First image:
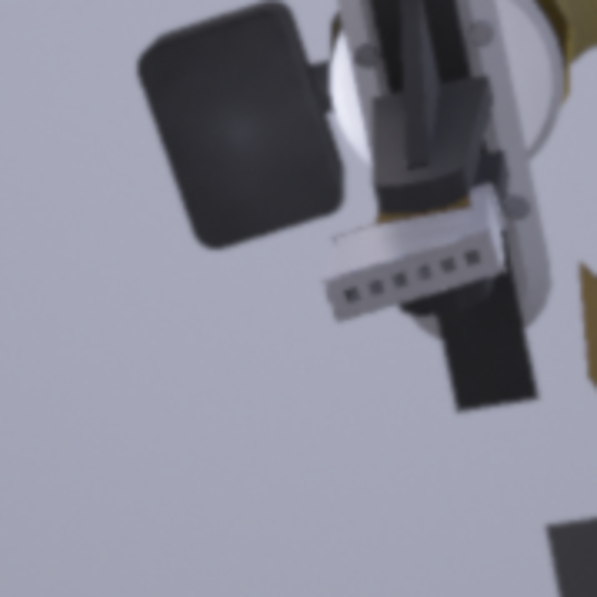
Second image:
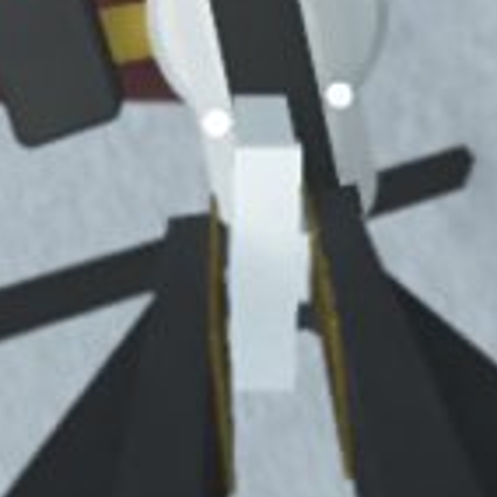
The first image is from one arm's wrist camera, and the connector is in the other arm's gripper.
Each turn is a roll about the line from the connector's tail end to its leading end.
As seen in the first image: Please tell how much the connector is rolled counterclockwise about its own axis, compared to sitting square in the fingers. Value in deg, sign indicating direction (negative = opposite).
7
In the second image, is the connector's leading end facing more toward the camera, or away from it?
away
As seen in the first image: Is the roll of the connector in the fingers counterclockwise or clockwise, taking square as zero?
counterclockwise
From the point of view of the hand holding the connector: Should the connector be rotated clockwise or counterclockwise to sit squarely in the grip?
counterclockwise
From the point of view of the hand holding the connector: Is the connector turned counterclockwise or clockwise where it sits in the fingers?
clockwise
